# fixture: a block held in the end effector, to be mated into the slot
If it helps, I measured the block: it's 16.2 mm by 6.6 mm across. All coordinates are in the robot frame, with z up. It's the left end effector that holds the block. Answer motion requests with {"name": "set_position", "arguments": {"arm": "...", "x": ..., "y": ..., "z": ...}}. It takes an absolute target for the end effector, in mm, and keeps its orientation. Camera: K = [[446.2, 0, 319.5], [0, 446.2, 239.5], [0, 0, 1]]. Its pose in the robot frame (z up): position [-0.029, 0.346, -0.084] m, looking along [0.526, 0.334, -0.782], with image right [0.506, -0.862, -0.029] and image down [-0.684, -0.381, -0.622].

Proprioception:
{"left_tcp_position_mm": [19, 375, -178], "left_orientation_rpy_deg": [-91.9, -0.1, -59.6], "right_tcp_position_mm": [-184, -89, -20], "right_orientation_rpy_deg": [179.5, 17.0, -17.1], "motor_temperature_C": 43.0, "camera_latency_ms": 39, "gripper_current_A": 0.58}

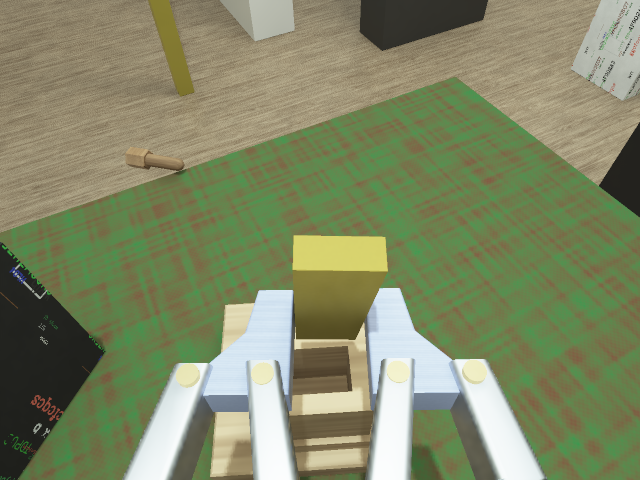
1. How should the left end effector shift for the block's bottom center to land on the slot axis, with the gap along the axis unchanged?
{"name": "set_position", "arguments": {"arm": "left", "x": 12, "y": 377, "z": -178}}
